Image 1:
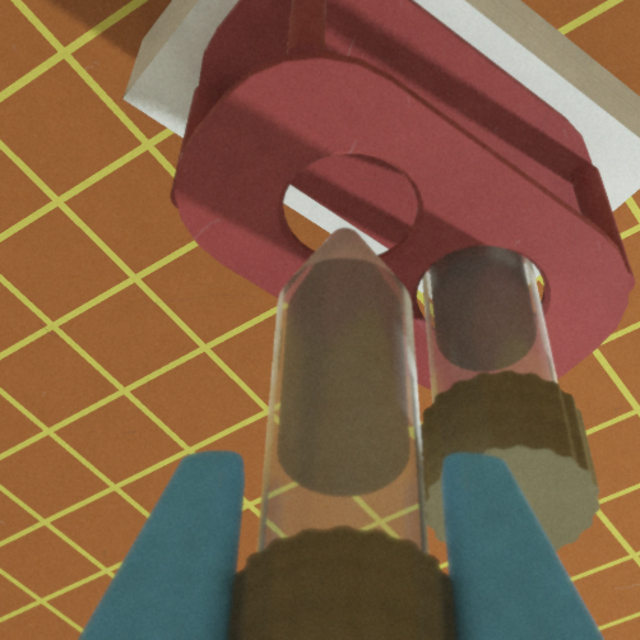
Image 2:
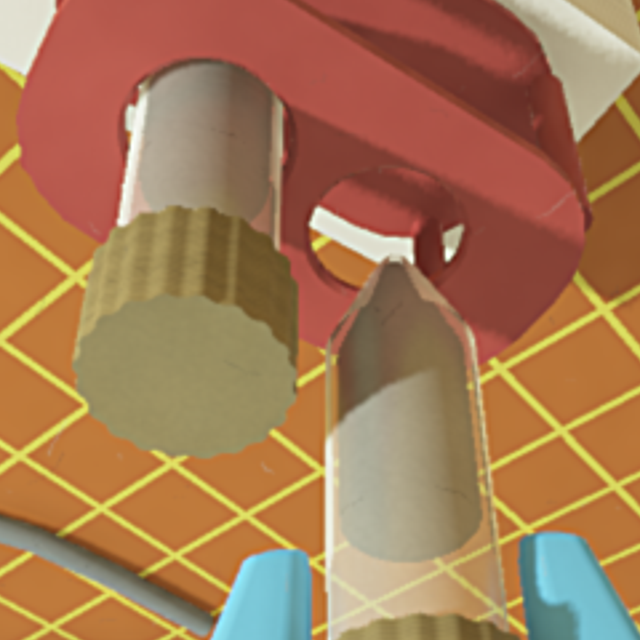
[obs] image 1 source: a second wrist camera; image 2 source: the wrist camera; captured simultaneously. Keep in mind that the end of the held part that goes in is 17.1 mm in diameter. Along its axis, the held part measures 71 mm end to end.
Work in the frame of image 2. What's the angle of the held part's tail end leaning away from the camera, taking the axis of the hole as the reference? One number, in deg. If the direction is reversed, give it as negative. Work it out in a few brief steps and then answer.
Tip at (394, 268)
50 mm back along its center line: (416, 604)
If it were straight, that would be at (415, 603)
The difference has a component of 1.2 px away from the camera
At about 6.01 px/mm, that's 1.2 / 6.01 = 0.2 mm
Its tail end leans asin(0.2 / 50) = 0° that way
Answer: 0
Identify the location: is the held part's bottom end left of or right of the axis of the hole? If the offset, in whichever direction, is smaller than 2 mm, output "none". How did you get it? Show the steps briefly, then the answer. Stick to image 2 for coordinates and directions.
Tip at (394, 268), hole at (386, 238)
Gap along the axis ≈ 6.1 mm
Pushed straight in, it lands at (392, 237)
Its miss has a component of 6.2 px right
Scale that way ≈ 8.04 px/mm
Offset = 6.2 / 8.04 = 0.8 mm
Answer: none
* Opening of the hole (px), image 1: (350, 214)
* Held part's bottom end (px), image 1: (344, 240)
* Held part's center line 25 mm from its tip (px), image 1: (344, 363)
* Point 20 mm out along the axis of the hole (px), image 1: (350, 303)
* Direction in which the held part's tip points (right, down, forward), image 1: [0.01, -0.60, 0.80]
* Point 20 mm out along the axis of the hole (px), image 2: (393, 348)
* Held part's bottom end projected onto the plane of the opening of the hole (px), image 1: (345, 214)
